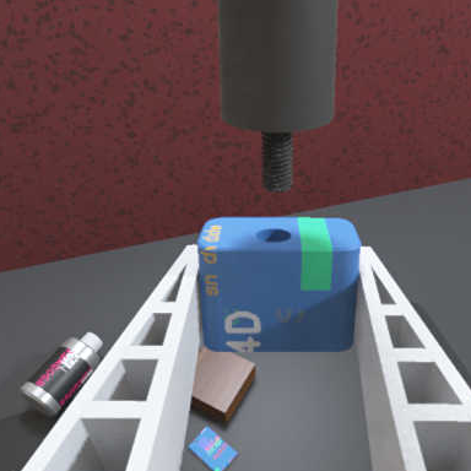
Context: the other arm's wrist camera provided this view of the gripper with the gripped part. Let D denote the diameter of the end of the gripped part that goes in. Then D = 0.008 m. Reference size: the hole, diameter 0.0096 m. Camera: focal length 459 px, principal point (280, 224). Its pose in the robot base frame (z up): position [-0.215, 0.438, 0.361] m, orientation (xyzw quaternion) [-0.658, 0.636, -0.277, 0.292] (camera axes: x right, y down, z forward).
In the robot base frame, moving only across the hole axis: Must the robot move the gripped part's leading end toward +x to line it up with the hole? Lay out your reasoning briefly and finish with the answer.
Move to the right ≈ -0.9 mm, along [0.04, -1.00, -0.02]
Move away from the viewer ≈ -2.1 mm, along [0.93, 0.05, -0.36]
x: -0.9 × 0.04 + -2.1 × 0.93 = -2.0 mm
Answer: No
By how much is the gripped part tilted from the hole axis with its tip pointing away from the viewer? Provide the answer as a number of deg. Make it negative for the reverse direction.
8
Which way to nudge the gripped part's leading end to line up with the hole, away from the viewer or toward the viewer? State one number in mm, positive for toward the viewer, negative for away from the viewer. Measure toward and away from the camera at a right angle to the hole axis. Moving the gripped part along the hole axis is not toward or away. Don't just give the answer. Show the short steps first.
Tip at (277, 186), hole at (273, 235)
Gap along the axis ≈ 12.9 mm
Pushed straight in, it lands at (277, 232)
Its miss has a component of 3.0 px away from the viewer
Scale that way ≈ 1.43 px/mm
Offset = 3.0 / 1.43 = 2.1 mm
Answer: 2.1
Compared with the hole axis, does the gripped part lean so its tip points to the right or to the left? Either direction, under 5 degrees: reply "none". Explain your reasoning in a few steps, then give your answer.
Tip at (277, 186)
30 mm back along its center line: (277, 65)
If it were straight, that would be at (277, 63)
The difference has a component of 0.4 px to the left
At about 4.33 px/mm, that's 0.4 / 4.33 = 0.1 mm
Its tail end leans asin(0.1 / 30) = 0° that way
Answer: none
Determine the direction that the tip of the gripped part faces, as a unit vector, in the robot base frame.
[-0.22, 0.00, -0.97]
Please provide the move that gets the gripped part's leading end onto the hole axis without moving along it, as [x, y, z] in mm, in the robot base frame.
[-2.0, 0.8, 0.8]
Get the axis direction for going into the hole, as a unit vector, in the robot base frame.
[-0.36, 0.00, -0.93]
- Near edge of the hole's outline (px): (273, 242)
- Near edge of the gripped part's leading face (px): (277, 192)
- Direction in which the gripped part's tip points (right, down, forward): [-0.01, 0.87, 0.49]
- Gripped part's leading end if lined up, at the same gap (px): (273, 188)
